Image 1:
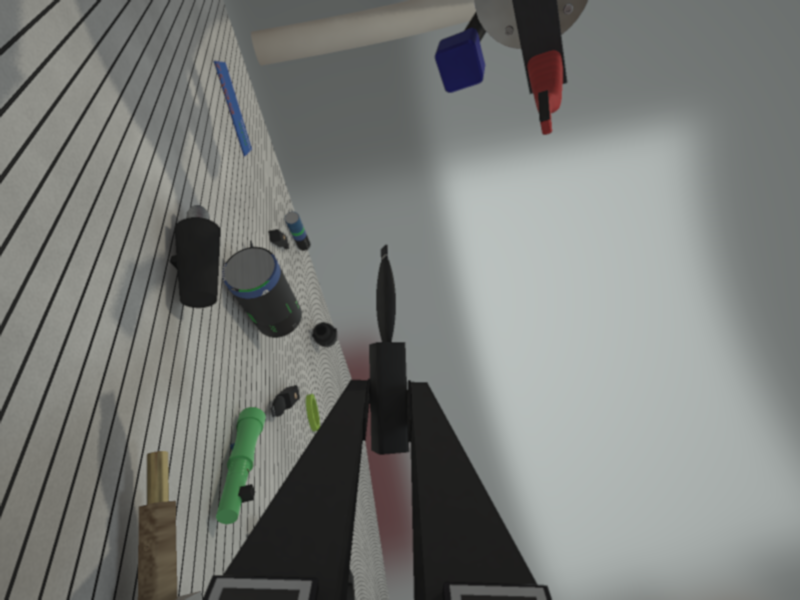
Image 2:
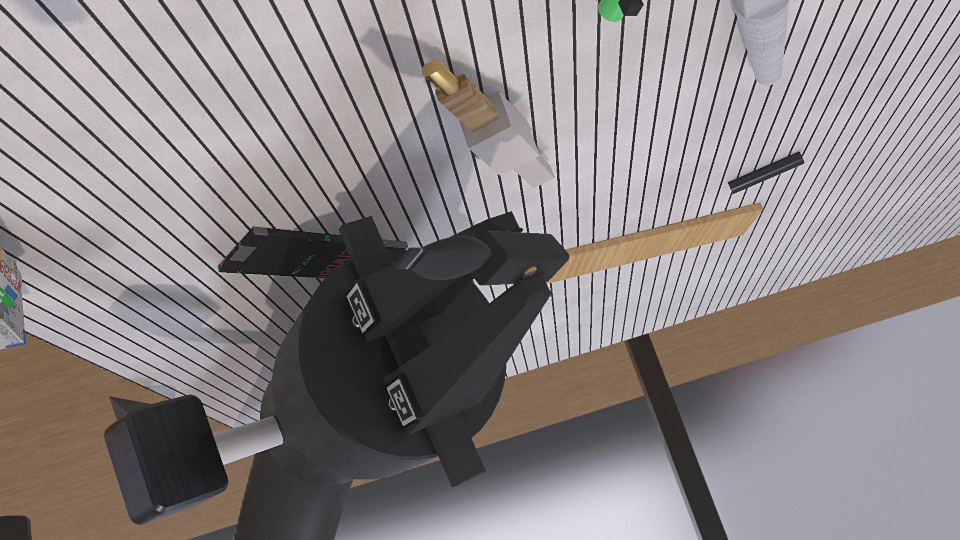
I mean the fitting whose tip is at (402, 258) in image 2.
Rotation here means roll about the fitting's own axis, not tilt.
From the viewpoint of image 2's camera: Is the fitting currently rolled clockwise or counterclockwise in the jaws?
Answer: counterclockwise
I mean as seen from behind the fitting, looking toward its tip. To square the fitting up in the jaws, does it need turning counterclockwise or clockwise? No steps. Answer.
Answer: counterclockwise
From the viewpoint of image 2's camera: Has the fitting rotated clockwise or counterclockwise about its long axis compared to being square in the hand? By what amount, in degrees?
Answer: counterclockwise, 17 degrees
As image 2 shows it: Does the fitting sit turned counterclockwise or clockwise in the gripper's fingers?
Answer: counterclockwise
